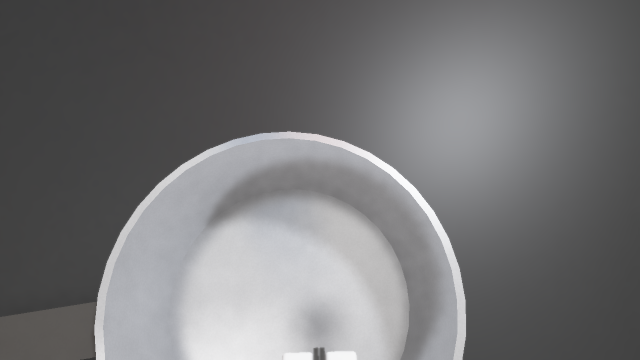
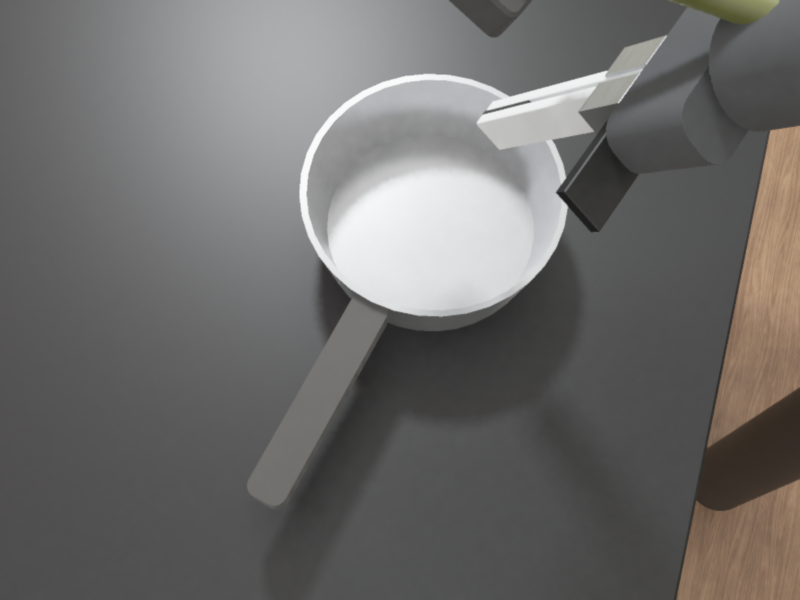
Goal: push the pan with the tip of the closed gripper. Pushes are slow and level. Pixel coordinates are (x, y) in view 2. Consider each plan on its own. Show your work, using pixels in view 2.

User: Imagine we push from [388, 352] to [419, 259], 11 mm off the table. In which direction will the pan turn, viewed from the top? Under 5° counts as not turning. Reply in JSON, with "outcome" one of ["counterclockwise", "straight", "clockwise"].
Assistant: Center of mass: [425, 225]
Looking along the push, its line passes 2 mm right of the center of mass.
That leaves almost no lever to turn it.
Answer: {"outcome": "straight"}

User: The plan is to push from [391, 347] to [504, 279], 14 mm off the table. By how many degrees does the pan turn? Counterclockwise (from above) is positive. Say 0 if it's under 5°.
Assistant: Center of mass: [425, 225]
Looking along the push, its line passes 53 mm right of the center of mass.
Pushing on the right turns it counterclockwise.
Answer: 34

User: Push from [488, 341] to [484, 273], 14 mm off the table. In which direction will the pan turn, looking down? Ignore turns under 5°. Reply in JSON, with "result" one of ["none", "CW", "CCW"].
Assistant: Center of mass: [425, 225]
Looking along the push, its line passes 34 mm right of the center of mass.
Pushing on the right turns it counterclockwise.
Answer: {"result": "CCW"}
